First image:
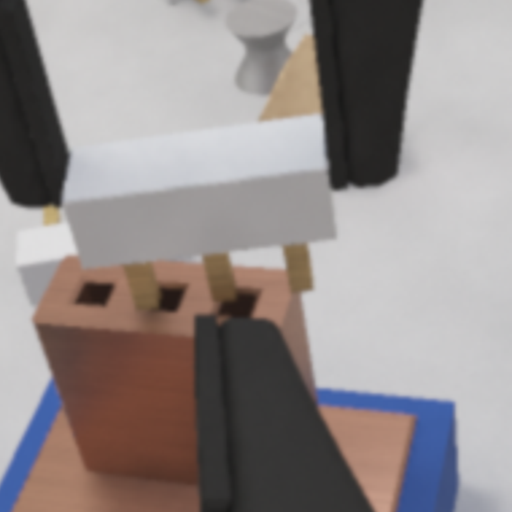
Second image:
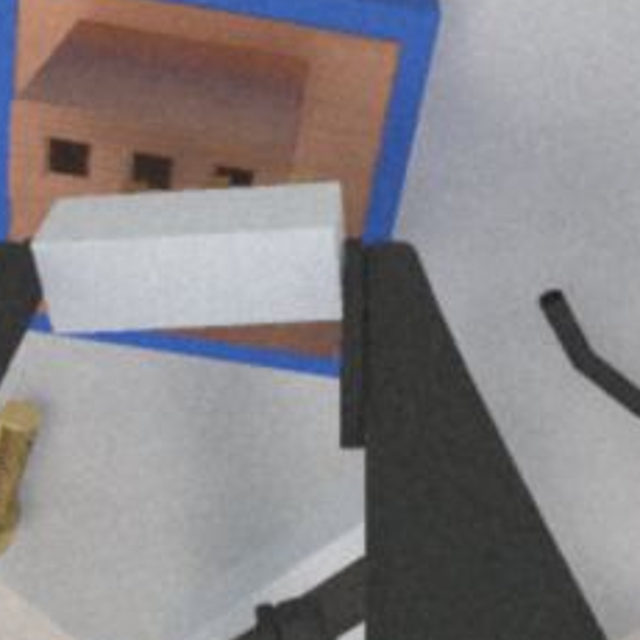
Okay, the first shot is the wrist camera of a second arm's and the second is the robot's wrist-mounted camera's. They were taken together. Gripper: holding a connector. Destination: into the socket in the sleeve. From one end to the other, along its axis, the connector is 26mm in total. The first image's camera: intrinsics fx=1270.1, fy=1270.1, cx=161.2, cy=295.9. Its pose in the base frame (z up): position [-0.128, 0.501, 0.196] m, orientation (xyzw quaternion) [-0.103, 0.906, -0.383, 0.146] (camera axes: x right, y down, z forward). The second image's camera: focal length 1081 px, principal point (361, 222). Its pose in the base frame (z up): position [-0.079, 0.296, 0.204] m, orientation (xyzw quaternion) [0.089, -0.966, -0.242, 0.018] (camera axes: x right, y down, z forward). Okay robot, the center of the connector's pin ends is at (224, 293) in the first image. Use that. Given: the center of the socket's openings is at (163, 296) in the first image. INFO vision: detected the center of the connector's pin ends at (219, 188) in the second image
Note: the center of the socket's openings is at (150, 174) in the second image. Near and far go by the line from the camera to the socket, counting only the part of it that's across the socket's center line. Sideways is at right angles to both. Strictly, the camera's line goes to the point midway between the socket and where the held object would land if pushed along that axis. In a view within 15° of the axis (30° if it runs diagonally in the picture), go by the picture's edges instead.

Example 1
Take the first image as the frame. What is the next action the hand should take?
Twist the connector 15 deg clockwise, as seen from its back end. Shift the connector 9.3 mm left and 4.1 mm farther from the camera. Then guide it straight in.
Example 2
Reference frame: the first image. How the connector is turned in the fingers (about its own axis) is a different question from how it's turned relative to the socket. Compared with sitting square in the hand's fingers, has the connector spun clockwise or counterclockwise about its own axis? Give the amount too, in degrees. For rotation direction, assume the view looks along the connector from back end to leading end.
4 deg counterclockwise
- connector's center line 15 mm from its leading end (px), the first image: (207, 218)
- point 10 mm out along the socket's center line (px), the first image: (151, 248)
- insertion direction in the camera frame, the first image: [0.19, 0.72, 0.66]
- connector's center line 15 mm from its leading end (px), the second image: (203, 238)
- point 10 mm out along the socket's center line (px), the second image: (136, 206)
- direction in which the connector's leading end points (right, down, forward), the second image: [0.02, -0.47, 0.88]
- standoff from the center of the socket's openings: 1.4 mm
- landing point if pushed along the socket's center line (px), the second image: (220, 184)
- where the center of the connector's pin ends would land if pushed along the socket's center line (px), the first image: (225, 299)
